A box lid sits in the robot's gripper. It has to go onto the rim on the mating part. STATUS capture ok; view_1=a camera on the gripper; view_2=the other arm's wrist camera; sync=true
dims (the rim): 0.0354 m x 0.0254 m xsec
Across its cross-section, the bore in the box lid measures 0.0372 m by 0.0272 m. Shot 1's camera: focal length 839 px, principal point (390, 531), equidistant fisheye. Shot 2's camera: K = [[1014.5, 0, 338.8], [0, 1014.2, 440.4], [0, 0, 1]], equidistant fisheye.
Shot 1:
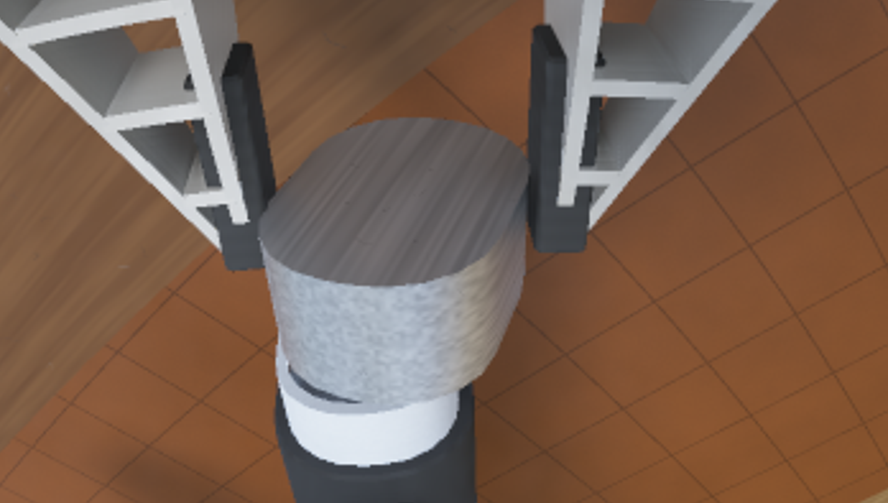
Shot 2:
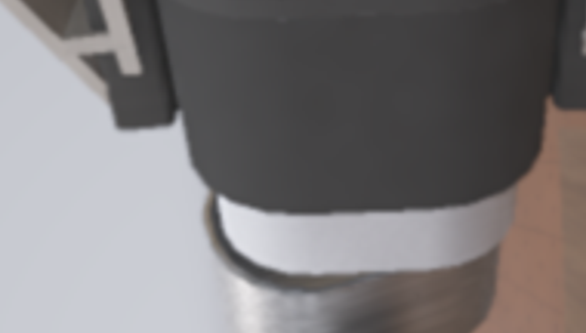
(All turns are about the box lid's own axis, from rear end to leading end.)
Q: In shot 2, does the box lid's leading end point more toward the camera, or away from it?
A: Toward
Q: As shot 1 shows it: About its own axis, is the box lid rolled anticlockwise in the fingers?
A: No
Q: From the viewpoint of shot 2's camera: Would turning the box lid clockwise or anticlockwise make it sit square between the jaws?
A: Clockwise
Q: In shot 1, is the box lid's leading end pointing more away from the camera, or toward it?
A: Away
